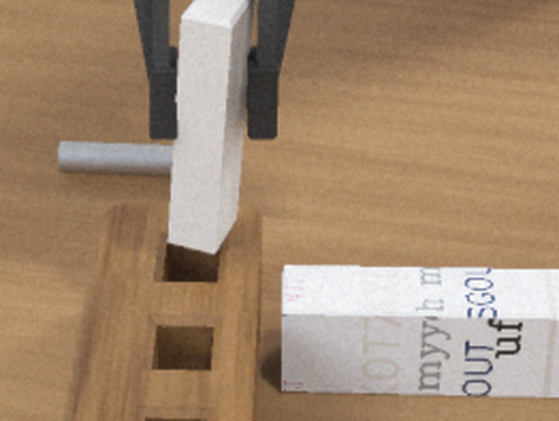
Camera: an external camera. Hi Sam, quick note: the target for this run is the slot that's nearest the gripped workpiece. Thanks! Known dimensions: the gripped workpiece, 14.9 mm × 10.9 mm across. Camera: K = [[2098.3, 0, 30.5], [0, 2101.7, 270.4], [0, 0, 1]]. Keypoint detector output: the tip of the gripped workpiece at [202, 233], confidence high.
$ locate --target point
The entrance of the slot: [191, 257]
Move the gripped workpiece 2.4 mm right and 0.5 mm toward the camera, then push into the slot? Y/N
No. That move goes the wrong way. Swing the gripped workpiece's back end 4 degrees left and 2 degrees away from the camera, pivoting on its lower end. Twist it 16 degrees counterclockwise, as seen from its back end. Move the gripped workpiece 2.4 mm left and 0.5 mm toward the camera. Then slide it straight in.
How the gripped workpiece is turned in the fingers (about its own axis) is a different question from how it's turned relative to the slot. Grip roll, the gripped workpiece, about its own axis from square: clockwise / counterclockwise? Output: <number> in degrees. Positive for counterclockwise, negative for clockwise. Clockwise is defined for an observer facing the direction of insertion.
-20
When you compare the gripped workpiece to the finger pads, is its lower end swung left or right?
left
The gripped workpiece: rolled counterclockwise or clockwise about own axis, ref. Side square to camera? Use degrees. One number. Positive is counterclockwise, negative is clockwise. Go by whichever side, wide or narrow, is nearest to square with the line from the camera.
-17
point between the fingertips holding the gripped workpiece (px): [212, 127]
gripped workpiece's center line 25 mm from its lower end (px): [209, 137]
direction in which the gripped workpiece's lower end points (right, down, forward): [-0.01, 0.81, 0.59]
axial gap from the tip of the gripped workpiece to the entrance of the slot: 5.8 mm
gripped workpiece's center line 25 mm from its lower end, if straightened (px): [201, 135]
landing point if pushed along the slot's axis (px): [202, 255]
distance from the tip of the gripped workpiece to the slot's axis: 2.5 mm
